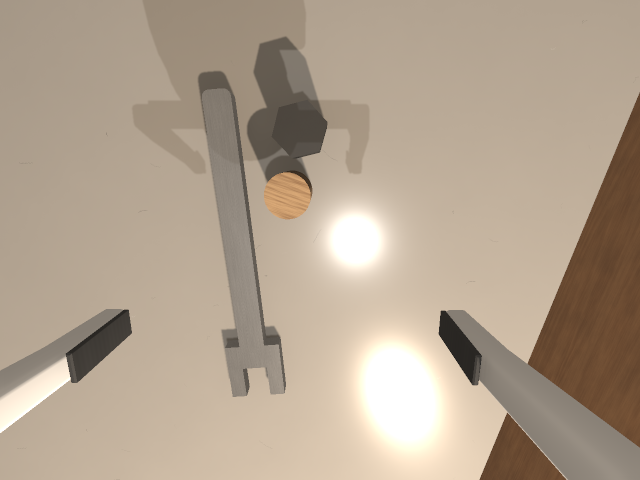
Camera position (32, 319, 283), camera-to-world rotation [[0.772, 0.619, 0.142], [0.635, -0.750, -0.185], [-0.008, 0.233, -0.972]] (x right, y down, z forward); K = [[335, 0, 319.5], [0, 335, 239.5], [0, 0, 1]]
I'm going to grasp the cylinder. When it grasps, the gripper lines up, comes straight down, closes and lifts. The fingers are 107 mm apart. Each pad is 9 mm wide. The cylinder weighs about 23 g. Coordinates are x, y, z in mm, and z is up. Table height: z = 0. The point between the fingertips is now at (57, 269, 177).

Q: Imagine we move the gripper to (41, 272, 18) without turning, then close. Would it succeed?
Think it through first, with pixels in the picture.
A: Open fingertips: (226, 213) and (360, 214)
Their height above the table: 18 mm
Way in: clear.
The fingers overlap it by 25 mm from their tips.
They only catch its edge, so the first finger pushes it aside.
Answer: No
